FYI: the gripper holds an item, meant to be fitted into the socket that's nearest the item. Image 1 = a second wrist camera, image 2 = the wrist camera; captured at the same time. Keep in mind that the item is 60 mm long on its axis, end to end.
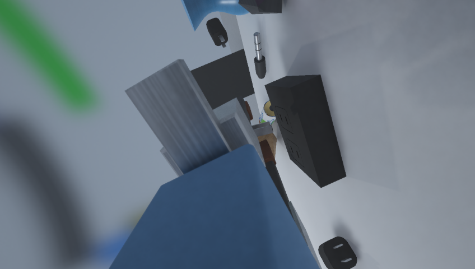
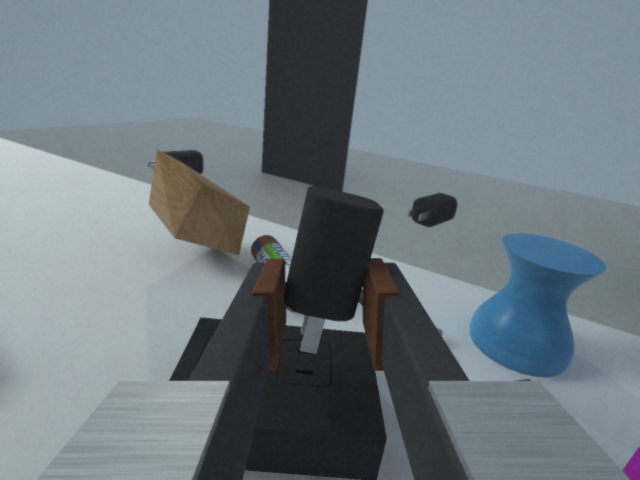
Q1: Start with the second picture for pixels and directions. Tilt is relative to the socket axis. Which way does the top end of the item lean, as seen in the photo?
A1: Right
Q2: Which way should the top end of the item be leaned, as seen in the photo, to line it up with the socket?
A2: Left
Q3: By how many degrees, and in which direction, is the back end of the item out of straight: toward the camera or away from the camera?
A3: 9°, away from the camera
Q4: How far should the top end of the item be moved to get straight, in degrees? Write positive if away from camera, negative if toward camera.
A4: -9°
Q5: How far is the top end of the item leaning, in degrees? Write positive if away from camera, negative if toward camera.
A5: +9°
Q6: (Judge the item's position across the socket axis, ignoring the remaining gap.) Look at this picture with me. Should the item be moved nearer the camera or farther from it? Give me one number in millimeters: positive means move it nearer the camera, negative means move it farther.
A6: -5.0 mm
